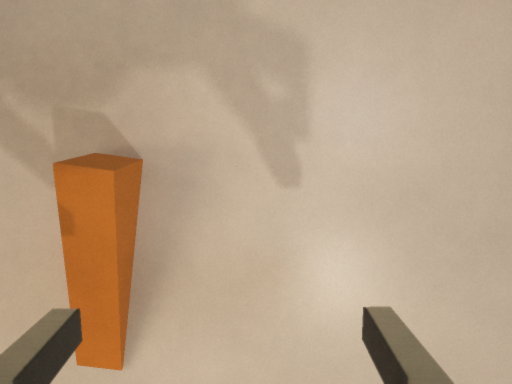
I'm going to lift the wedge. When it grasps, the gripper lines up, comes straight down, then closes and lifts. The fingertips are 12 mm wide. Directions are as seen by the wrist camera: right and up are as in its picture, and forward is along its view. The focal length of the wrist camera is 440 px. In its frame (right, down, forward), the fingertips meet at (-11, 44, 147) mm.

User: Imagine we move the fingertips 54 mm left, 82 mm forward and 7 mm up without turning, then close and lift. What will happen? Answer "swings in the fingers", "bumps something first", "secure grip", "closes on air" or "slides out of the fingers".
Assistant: secure grip

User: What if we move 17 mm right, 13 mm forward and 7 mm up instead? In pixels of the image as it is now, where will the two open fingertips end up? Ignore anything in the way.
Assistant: (143, 295) and (400, 294)

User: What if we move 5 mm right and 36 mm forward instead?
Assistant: (127, 298) and (353, 297)

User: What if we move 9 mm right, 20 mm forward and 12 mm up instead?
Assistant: (125, 275) and (372, 274)
